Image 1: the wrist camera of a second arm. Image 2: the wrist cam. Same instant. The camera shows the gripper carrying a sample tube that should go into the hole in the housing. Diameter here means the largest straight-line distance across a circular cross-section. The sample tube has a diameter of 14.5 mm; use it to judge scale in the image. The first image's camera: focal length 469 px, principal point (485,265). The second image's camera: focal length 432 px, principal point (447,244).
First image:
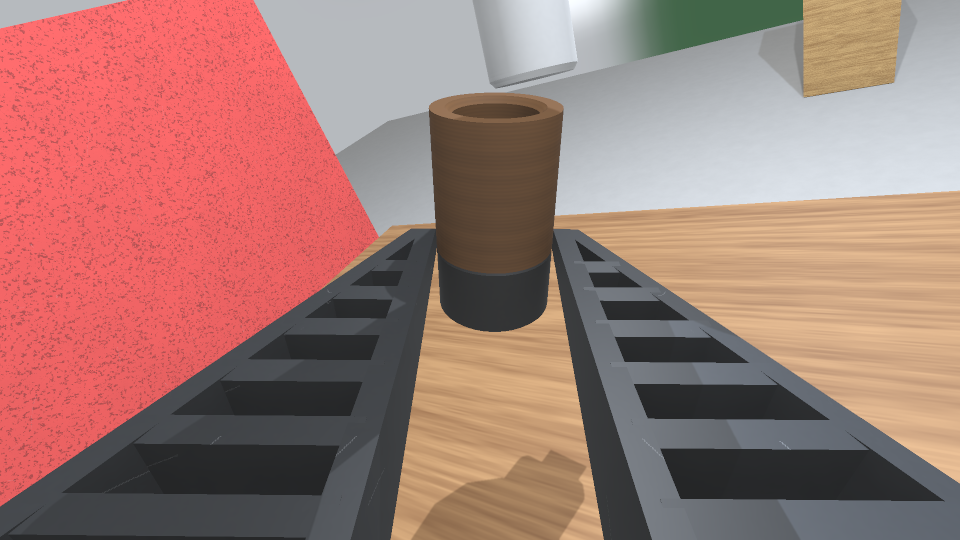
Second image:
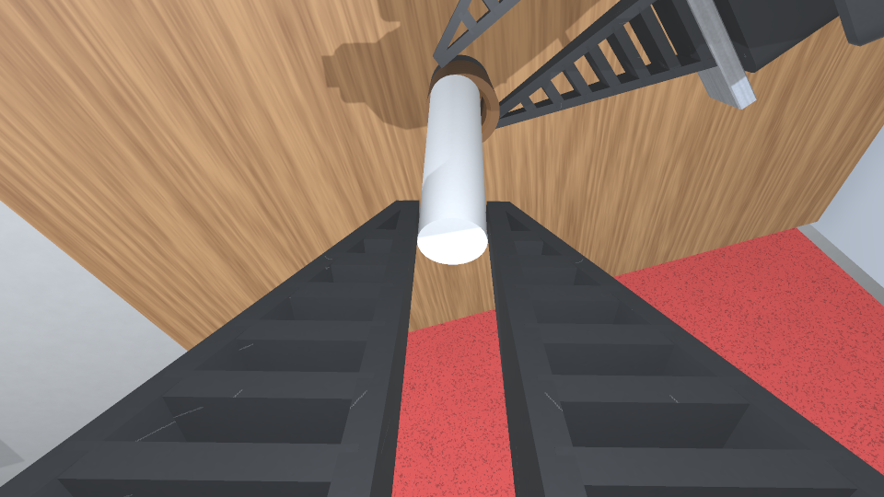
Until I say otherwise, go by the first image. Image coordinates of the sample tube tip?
(534,79)
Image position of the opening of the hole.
(496,105)
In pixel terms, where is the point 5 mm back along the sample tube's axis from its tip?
(528,46)
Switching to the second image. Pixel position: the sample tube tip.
(455,96)
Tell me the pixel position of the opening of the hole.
(462,113)
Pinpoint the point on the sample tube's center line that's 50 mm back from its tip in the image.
(452,217)
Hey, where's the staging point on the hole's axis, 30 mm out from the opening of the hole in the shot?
(465,143)
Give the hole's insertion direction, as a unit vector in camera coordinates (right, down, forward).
[0.01, -0.52, 0.86]
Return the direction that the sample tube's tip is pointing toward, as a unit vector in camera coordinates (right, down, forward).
[0.02, -0.75, 0.66]
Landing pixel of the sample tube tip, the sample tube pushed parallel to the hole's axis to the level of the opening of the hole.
(455,93)
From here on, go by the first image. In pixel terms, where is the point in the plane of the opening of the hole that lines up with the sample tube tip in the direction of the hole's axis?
(532,108)
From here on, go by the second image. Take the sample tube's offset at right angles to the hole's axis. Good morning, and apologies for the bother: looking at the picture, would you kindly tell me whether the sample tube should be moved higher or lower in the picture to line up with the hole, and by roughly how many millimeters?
Lower, by 6.0 mm
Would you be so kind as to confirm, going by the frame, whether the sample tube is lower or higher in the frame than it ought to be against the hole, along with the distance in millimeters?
Higher, 6.0 mm
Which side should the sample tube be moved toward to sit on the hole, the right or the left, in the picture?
right
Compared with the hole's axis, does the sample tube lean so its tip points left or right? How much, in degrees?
Right, 0.9 degrees
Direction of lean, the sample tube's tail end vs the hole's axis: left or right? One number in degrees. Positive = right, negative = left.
-0.9
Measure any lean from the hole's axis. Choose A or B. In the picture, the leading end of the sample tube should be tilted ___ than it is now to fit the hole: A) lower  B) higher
A
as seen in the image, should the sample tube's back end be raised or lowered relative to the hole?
it should be raised.
